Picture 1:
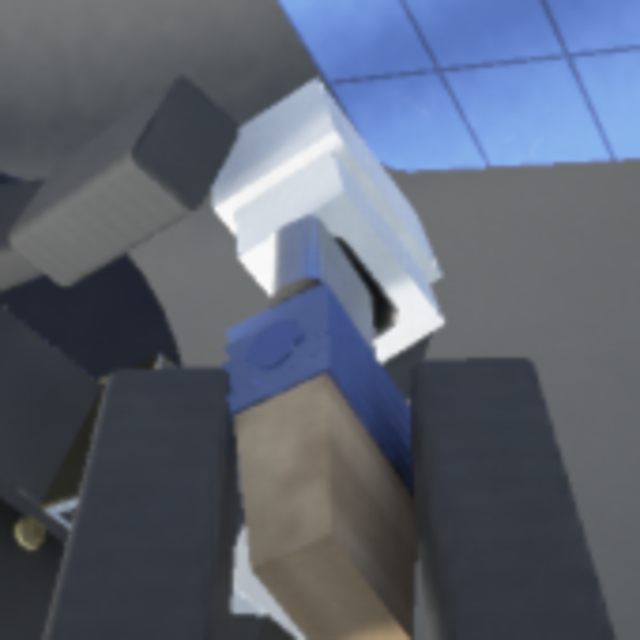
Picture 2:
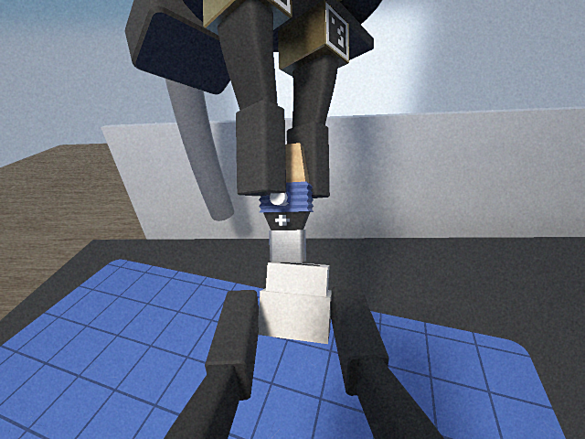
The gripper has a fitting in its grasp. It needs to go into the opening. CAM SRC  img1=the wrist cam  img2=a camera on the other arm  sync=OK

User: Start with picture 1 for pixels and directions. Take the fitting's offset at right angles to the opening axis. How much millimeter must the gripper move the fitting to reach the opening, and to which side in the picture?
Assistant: 1.6 mm to the right
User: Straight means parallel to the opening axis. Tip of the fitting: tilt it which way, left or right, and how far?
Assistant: 7° to the left
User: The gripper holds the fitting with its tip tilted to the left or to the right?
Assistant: The tip is tilted to the right.
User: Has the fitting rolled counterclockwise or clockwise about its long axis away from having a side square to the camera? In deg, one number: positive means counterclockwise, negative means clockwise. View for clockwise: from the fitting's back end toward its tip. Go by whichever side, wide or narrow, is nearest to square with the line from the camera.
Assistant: +28
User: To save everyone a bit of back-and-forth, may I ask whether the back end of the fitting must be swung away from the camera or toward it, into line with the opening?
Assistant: Away
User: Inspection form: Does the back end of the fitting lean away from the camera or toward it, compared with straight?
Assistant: The back end leans 2° toward the camera.
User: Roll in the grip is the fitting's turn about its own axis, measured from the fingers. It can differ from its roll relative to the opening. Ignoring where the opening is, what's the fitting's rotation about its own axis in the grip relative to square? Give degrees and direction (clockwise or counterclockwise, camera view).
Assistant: 28° counterclockwise
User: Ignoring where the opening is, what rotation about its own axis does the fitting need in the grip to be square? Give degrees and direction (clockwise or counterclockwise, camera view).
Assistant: 28° clockwise
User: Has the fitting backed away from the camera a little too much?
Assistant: No
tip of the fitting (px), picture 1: (323, 266)
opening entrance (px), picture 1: (344, 291)
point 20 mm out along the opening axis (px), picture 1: (379, 419)
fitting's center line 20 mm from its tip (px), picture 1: (326, 394)
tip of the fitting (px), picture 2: (288, 261)
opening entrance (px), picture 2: (300, 264)
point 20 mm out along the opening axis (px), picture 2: (303, 209)
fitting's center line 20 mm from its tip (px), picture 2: (287, 207)
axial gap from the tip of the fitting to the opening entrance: 0.7 mm
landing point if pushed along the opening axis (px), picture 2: (287, 263)
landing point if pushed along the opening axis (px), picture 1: (322, 263)
